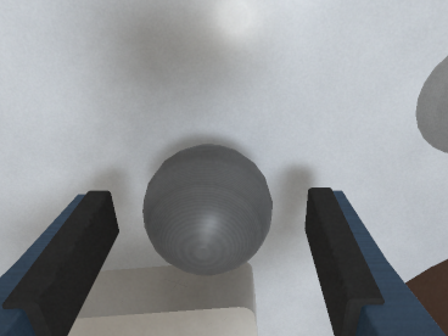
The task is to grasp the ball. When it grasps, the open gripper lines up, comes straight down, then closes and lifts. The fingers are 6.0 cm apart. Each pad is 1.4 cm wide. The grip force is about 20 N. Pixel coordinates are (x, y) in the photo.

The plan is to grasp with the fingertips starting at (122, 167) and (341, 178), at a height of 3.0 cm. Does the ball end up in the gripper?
No
